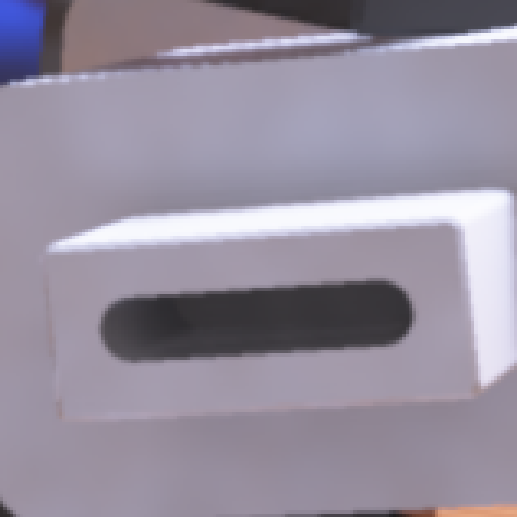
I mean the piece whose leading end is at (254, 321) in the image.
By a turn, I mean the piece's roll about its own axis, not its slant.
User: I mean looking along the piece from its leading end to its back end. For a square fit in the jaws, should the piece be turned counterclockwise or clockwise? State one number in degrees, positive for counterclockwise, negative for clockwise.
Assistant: -15
